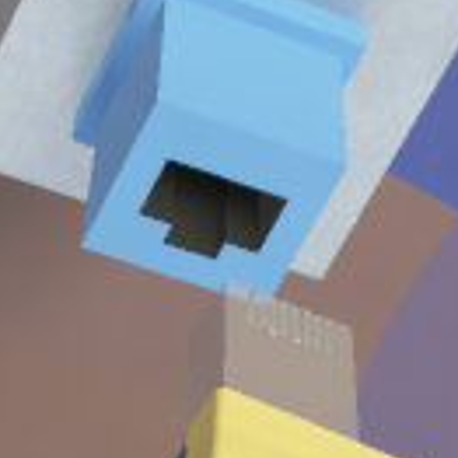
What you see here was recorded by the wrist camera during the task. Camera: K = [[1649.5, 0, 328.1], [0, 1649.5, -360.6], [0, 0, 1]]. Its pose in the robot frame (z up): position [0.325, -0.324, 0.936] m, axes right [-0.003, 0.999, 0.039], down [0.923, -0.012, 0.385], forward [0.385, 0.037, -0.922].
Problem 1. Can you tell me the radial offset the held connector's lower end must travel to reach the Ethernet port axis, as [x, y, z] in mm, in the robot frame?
[0.4, -5.1, 0.0]
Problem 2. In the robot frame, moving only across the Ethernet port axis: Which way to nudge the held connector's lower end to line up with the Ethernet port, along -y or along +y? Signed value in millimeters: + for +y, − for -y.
-5.1
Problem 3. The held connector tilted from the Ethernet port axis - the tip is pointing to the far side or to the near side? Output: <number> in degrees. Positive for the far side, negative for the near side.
0
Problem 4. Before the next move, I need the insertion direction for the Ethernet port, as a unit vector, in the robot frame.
[0.00, 0.00, -1.00]
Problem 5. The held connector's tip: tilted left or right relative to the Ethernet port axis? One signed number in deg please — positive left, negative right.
0
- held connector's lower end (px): (270, 328)
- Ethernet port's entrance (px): (213, 206)
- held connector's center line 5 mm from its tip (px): (270, 376)
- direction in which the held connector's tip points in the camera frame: [-0.04, -0.39, 0.92]
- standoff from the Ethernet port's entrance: 14.9 mm
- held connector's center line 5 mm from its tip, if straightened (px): (270, 376)
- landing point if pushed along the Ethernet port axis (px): (269, 202)
